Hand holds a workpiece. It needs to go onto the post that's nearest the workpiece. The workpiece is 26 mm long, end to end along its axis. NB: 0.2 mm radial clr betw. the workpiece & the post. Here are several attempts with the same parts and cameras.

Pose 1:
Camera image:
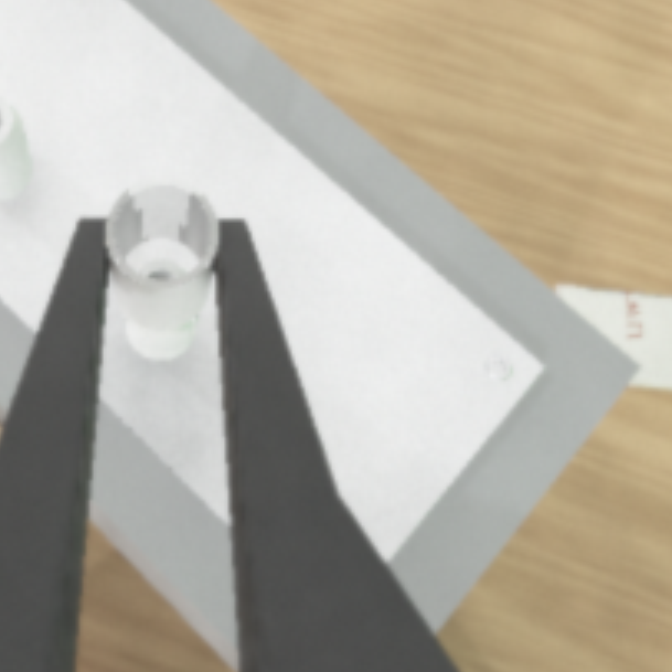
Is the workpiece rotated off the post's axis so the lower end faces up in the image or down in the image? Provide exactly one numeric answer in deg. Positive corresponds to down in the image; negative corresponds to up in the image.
0
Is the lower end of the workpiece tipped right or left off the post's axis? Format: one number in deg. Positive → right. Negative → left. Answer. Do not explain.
0
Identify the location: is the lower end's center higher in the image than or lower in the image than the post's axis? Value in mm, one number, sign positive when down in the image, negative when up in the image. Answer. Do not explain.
0
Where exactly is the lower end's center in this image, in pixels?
(161, 280)
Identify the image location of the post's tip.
(161, 289)
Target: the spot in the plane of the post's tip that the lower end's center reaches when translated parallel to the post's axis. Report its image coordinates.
(161, 289)
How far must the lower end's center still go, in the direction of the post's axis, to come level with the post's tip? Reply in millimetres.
Hard to tell from nearly end-on: roughly 0 to 21 mm. A side view would help.

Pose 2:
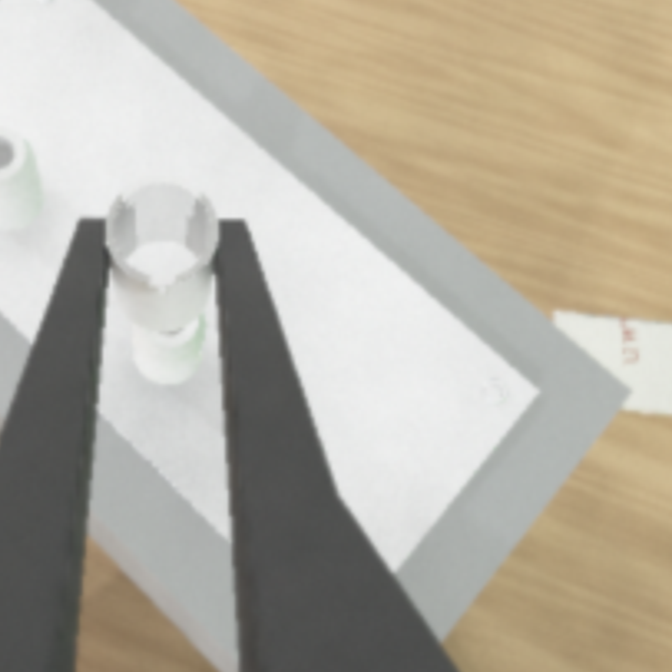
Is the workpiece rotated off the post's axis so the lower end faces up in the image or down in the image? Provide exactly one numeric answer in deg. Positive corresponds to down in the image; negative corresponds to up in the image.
0
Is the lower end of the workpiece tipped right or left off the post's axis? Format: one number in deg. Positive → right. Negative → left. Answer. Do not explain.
0
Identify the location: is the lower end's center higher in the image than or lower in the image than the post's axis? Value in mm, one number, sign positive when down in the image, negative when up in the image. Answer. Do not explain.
-1
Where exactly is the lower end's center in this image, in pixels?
(162, 282)
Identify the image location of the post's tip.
(169, 316)
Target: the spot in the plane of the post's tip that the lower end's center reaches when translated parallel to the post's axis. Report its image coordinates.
(161, 307)
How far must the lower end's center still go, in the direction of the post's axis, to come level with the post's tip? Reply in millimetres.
Hard to tell from nearly end-on: roughly 9 to 31 mm. A side view would help.

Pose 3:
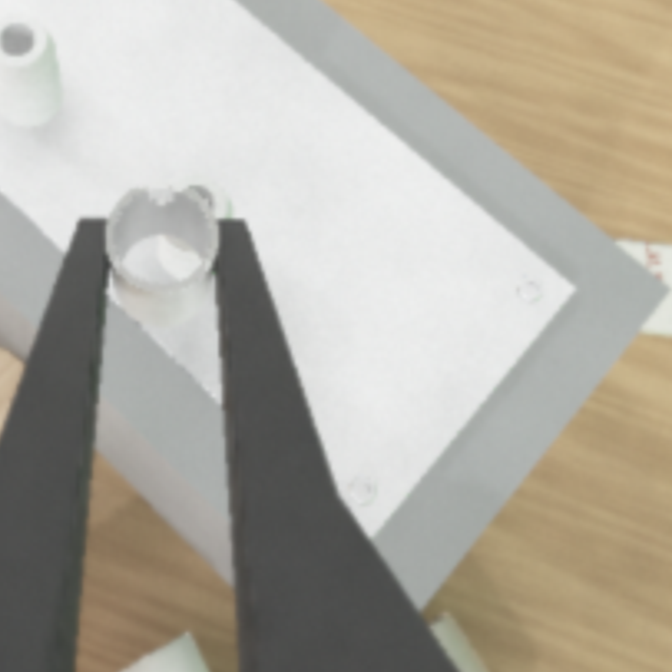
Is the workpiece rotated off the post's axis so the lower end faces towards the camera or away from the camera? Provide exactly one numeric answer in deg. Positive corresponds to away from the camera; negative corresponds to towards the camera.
2
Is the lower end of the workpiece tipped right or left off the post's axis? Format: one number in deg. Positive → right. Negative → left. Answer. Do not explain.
0
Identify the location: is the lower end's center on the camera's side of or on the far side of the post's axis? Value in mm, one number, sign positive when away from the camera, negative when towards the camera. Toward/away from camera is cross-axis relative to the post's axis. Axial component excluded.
-12
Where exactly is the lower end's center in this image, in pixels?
(162, 277)
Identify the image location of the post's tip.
(196, 204)
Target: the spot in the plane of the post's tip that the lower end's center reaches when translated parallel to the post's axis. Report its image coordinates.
(162, 278)
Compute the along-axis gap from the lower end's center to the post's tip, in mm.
1 mm
